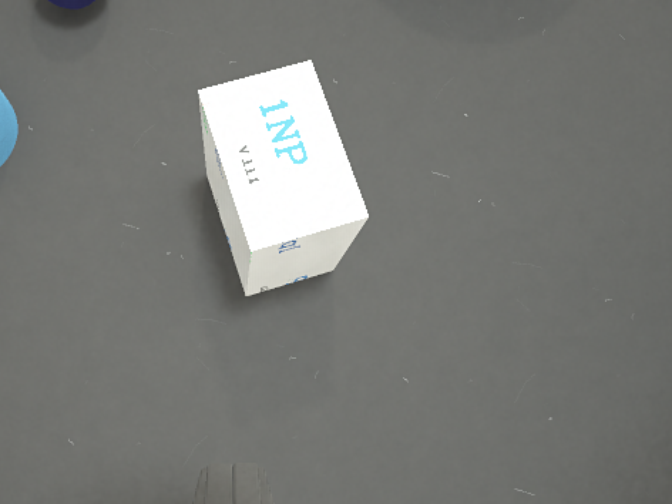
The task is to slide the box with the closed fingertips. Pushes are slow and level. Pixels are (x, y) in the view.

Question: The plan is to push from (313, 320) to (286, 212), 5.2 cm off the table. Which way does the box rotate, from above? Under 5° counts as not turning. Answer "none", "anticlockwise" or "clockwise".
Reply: none
